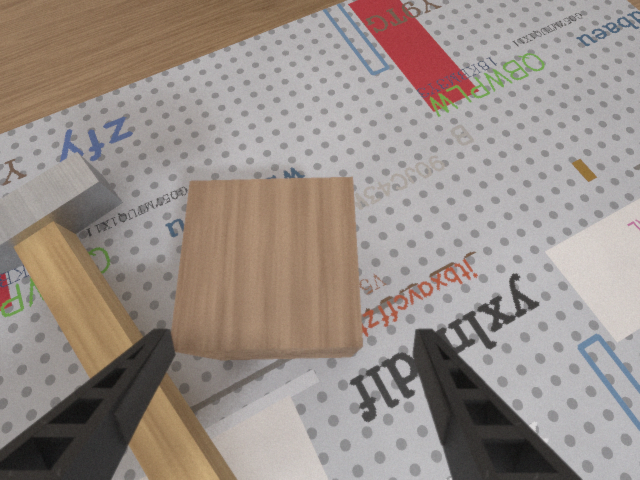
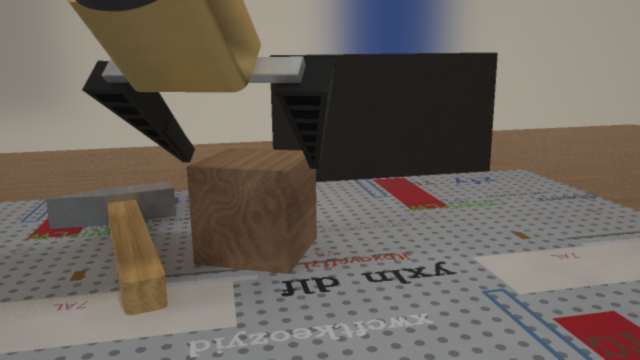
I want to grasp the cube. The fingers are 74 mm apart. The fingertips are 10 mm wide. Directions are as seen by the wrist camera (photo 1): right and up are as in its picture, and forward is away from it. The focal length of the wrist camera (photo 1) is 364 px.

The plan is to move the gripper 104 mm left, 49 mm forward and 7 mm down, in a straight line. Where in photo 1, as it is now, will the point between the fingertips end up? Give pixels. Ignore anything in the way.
[65, 327]

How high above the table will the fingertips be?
22 mm

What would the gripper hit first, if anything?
The cube
